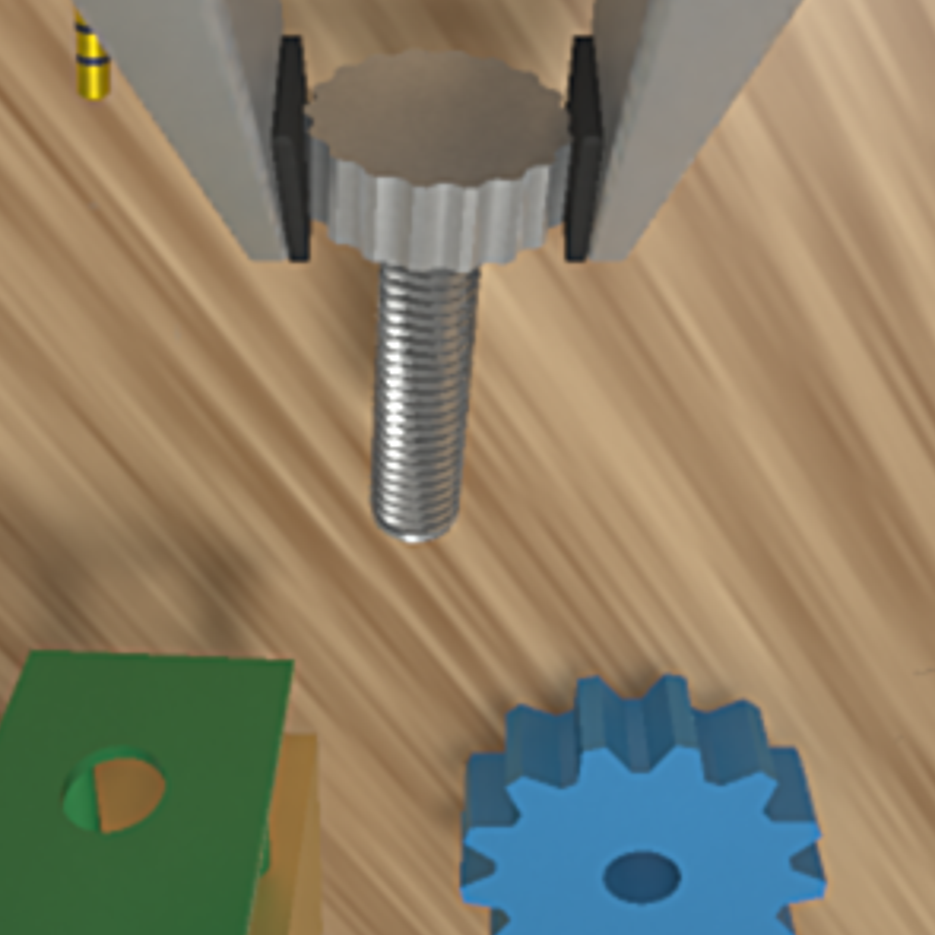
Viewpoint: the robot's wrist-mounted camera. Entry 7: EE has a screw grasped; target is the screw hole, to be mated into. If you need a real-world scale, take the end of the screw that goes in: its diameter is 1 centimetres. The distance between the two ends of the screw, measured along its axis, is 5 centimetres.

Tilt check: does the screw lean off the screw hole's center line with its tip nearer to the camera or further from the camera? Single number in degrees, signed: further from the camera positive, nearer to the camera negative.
8.2
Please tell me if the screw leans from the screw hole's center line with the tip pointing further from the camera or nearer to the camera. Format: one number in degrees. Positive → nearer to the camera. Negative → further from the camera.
-8.2
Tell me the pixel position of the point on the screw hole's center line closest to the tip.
(91, 595)
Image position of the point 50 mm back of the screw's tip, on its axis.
(440, 114)
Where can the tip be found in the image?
(414, 509)
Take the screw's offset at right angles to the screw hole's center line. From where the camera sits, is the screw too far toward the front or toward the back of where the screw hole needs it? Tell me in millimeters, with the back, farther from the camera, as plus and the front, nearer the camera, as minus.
+9 mm
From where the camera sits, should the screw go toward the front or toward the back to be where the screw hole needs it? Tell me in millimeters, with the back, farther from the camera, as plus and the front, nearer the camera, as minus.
-9 mm
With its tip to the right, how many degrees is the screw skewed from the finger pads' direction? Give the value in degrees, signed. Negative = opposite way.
-3.2
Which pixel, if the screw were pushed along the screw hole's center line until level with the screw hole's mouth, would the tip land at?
(411, 691)
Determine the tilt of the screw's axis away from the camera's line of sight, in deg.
42.7°
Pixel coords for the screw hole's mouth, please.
(113, 787)
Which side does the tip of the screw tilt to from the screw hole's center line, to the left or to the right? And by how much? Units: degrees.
left, 0.9°
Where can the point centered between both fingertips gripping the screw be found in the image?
(437, 212)
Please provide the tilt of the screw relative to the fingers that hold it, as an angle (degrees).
19.6°
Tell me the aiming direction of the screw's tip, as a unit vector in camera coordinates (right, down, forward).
[-0.06, 0.84, 0.54]
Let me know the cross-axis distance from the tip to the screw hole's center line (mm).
35 mm
